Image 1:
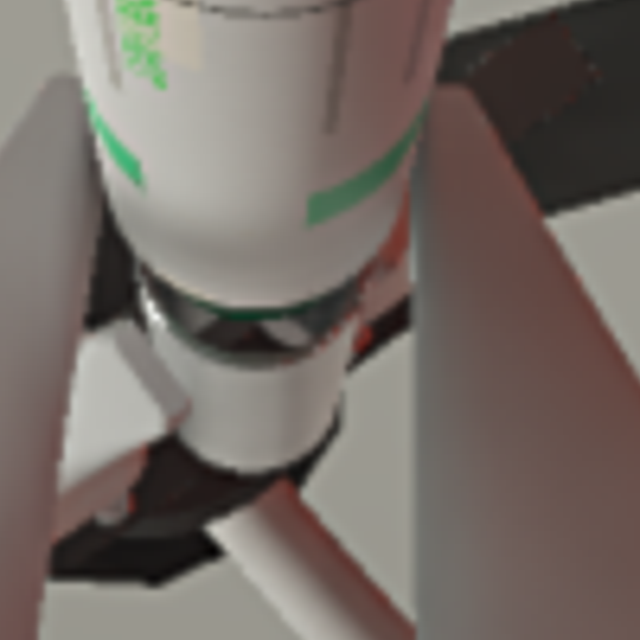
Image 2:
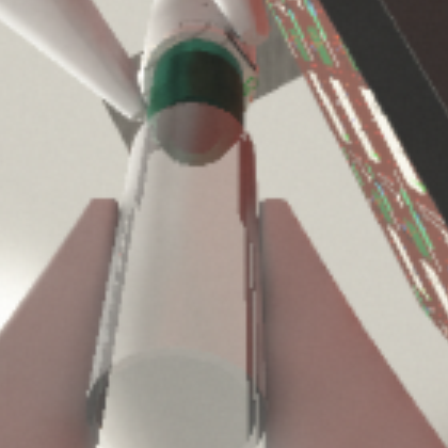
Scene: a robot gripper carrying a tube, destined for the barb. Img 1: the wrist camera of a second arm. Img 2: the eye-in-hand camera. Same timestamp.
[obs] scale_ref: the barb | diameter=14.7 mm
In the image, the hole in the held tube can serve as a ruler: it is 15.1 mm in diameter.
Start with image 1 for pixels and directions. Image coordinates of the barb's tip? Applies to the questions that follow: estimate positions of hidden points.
x=254, y=233
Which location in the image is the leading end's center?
x=253, y=258
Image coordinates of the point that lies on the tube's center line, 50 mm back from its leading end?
x=251, y=376
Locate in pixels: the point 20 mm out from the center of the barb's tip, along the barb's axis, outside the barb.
x=253, y=292
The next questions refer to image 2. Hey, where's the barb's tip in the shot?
x=195, y=131
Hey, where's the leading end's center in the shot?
x=193, y=158
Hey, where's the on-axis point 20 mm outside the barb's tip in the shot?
x=190, y=199
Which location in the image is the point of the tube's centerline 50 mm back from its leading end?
x=178, y=386
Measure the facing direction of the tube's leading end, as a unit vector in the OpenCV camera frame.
[0.02, -0.27, 0.96]
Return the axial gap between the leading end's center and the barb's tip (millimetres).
8 mm
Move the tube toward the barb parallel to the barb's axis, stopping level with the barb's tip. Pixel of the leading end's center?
x=195, y=132
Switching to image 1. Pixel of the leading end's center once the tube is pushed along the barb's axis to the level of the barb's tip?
x=253, y=232
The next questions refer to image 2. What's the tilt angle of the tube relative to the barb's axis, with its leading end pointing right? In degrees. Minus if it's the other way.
0
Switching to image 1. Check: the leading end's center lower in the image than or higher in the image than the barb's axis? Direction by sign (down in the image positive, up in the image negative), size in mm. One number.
0
